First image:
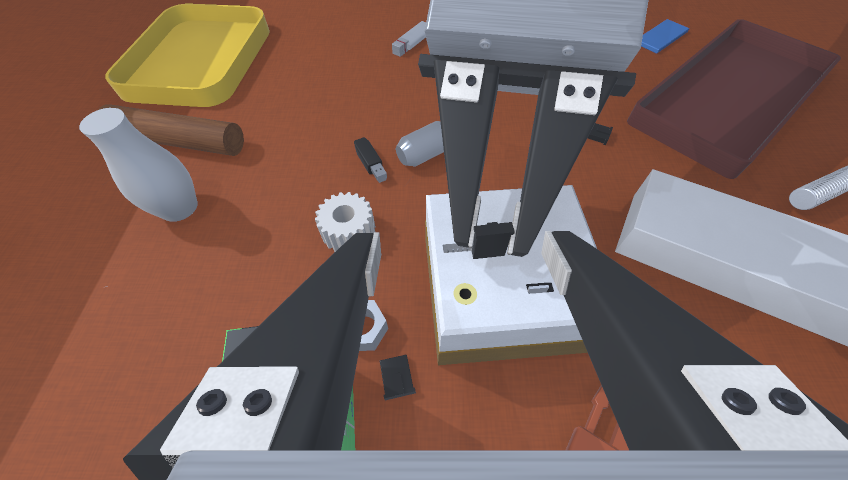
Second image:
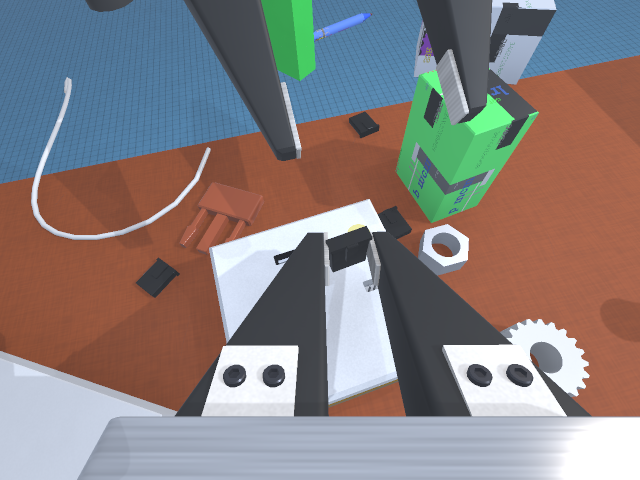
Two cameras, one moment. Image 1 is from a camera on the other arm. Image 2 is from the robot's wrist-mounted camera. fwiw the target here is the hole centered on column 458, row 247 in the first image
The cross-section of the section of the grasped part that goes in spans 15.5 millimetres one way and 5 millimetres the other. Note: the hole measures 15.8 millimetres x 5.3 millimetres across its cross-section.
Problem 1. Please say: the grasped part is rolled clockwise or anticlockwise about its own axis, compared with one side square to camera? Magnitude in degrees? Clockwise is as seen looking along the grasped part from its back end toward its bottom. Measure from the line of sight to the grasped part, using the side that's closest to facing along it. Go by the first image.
24 degrees anticlockwise
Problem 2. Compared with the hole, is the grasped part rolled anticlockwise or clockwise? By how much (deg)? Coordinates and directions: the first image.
2 degrees anticlockwise
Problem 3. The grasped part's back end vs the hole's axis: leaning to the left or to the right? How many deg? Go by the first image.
0 degrees
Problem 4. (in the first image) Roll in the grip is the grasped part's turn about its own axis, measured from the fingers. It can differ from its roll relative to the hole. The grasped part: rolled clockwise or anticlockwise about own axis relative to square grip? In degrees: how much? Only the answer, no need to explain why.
20 degrees anticlockwise
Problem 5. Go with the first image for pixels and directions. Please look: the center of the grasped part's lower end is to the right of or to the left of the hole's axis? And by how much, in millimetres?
15.0 mm right
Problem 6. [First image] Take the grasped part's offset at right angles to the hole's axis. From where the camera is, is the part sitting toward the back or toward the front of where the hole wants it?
front
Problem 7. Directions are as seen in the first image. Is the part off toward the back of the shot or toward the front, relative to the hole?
Toward the front
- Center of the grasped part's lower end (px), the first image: (488, 253)
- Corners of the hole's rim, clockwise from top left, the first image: (442, 244), (472, 242), (474, 250), (443, 253)
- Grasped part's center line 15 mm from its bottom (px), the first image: (492, 235)
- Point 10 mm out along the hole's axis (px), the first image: (459, 236)
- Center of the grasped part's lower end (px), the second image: (347, 261)
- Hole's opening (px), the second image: (380, 281)
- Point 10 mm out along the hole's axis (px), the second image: (384, 272)
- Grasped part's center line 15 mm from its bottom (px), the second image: (348, 245)
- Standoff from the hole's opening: 9.2 mm
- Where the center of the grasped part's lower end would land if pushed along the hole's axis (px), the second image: (346, 270)
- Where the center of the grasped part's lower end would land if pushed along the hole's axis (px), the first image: (485, 263)
